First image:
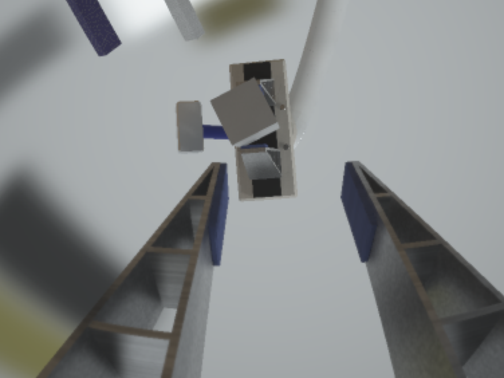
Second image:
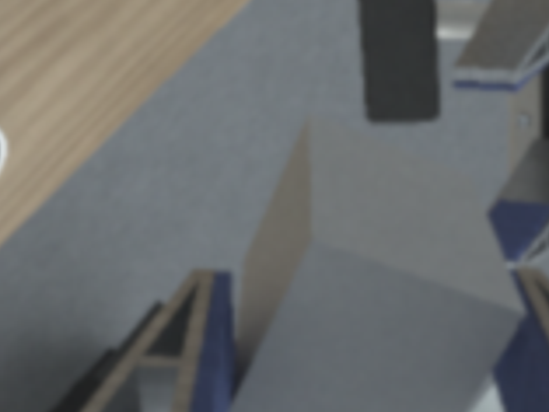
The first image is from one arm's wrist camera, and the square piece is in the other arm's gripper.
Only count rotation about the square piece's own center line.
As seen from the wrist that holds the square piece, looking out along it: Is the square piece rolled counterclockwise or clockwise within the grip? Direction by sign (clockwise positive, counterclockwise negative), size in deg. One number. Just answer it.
22

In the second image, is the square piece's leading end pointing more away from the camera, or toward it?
Away

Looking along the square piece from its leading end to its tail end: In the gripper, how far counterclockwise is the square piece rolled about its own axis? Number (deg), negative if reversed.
22
